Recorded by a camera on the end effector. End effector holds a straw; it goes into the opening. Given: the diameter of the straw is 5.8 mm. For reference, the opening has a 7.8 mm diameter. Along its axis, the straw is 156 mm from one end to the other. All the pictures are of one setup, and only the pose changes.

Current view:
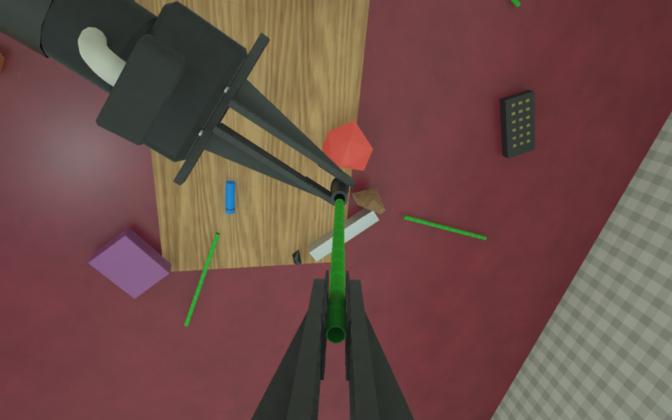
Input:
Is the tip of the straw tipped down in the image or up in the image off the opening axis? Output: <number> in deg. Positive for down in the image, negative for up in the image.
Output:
0.0
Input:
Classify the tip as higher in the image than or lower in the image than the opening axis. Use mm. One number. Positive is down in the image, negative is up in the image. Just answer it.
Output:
0.0
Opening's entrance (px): (339, 198)

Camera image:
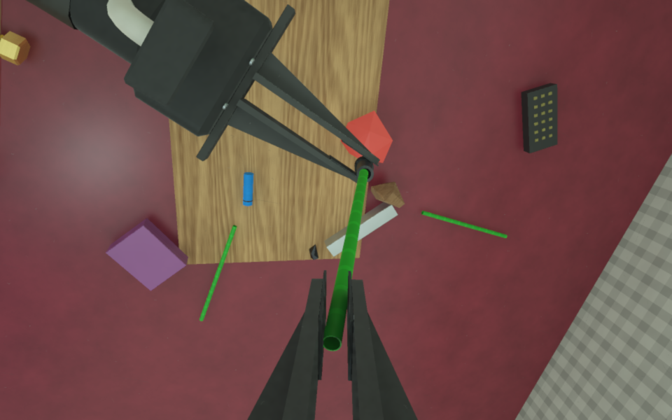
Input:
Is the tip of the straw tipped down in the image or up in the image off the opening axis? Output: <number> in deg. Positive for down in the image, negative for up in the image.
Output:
-10.3
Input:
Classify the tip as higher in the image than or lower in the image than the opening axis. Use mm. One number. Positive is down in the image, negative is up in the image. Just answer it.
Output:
-2.1
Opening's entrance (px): (365, 174)

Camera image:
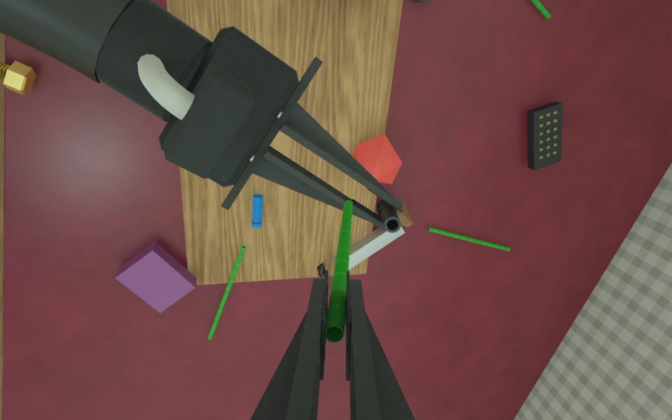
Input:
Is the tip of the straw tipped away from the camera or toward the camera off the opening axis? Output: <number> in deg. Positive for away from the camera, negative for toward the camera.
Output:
0.9
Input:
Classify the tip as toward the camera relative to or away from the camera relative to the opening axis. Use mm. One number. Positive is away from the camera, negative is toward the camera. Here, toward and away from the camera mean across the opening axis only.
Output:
-22.0
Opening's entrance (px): (392, 224)

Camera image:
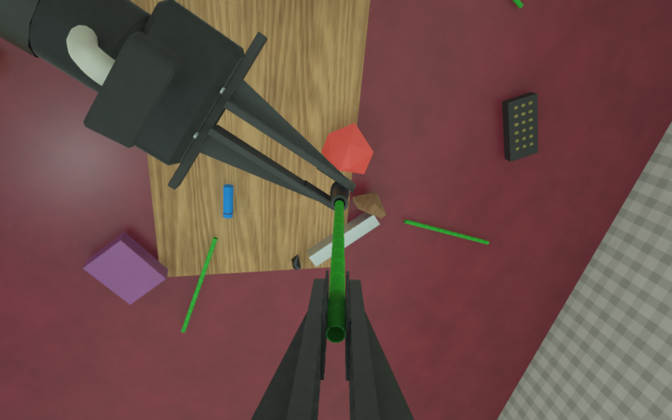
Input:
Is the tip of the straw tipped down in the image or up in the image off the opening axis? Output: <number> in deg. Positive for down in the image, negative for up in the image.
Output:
0.0
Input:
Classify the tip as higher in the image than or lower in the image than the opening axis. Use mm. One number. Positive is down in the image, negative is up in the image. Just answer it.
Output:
0.4
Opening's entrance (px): (339, 203)

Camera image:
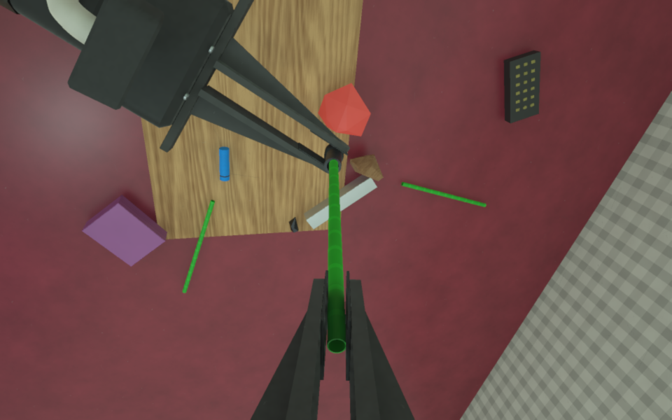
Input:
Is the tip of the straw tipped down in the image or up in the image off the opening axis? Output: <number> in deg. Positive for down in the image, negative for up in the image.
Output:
-6.5
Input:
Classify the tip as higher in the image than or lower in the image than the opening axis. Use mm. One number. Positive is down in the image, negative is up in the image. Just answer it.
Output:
-3.7
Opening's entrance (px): (332, 166)

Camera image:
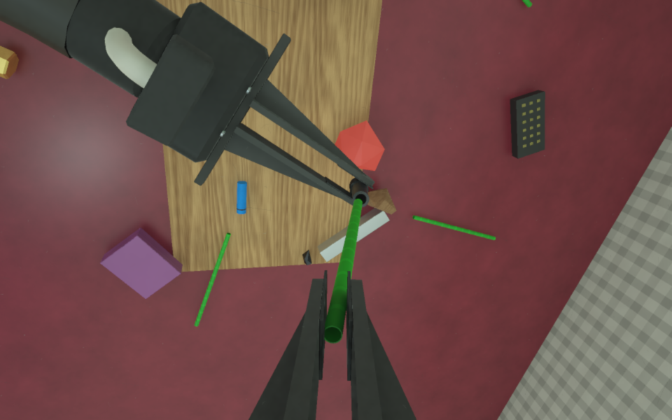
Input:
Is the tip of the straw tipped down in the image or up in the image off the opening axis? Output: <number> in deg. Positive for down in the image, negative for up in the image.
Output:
-0.1
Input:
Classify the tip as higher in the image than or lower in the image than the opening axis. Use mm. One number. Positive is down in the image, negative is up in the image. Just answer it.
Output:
-0.4
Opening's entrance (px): (360, 199)

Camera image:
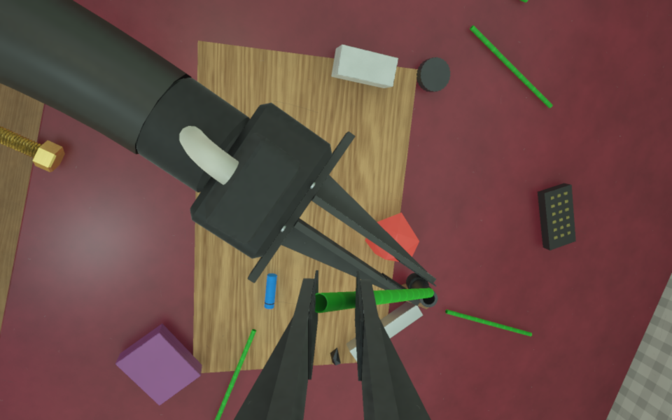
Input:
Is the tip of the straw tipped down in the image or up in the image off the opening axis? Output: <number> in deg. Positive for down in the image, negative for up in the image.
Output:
12.0
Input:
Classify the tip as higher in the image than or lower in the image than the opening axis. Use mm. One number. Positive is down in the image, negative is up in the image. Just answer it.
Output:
-4.2
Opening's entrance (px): (428, 298)

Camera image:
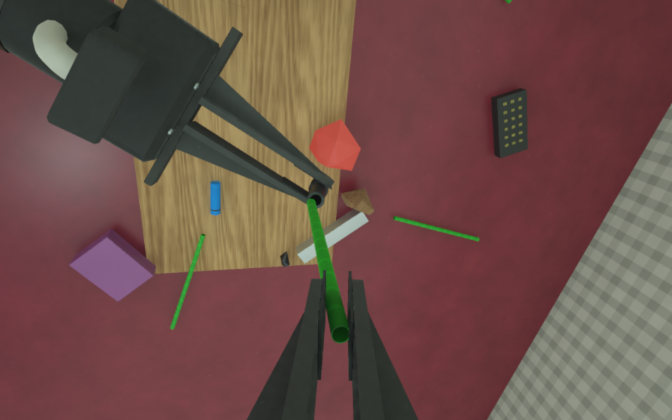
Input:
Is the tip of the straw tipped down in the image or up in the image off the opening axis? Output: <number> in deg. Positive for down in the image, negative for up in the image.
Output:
-0.1
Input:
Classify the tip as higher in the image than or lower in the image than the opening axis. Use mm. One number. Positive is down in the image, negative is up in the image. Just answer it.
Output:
1.6
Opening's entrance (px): (315, 200)
